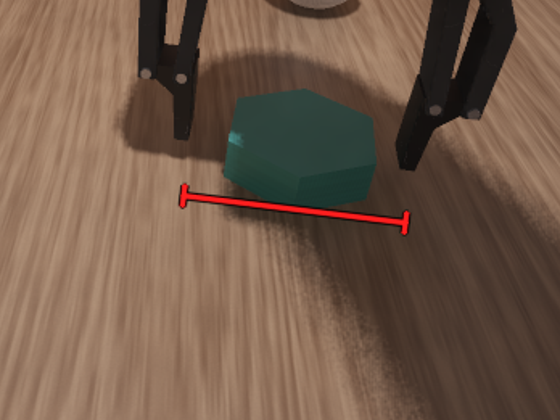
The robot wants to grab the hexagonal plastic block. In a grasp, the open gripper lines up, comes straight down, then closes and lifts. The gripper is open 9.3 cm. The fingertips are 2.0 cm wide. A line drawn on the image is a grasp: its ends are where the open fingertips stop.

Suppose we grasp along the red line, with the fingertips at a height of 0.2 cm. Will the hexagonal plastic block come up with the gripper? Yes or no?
No
